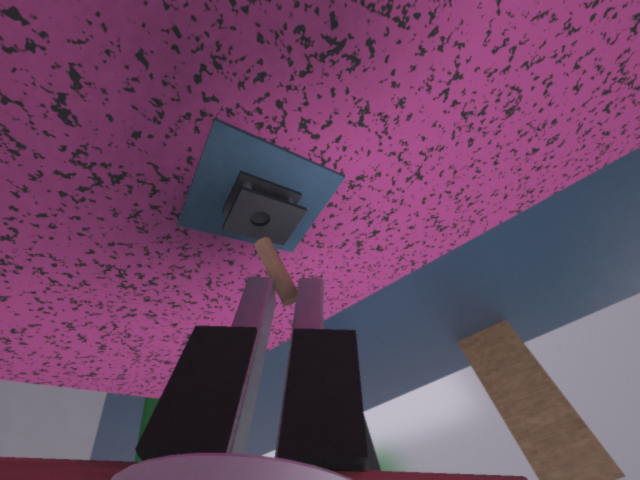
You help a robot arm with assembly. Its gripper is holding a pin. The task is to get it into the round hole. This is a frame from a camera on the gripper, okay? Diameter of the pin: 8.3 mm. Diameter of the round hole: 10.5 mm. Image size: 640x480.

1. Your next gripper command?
Tilt the pin's rear end 16° left and 12° toward the camera, pivoting on its tip. Move the pin 1.1 mm away from the camera. Then guide it straight in.
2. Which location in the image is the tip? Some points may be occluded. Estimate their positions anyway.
(262, 243)
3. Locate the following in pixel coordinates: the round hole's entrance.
(260, 219)
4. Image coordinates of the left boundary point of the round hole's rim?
(250, 220)
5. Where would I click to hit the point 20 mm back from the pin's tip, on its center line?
(279, 277)
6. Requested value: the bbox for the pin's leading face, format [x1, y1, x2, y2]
[254, 237, 270, 248]
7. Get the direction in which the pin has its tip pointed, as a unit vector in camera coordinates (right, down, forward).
[-0.48, -0.76, 0.44]
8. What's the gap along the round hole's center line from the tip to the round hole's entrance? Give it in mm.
18.9 mm
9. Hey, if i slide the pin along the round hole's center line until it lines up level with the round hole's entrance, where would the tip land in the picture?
(258, 217)
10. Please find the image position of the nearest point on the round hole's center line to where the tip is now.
(263, 244)
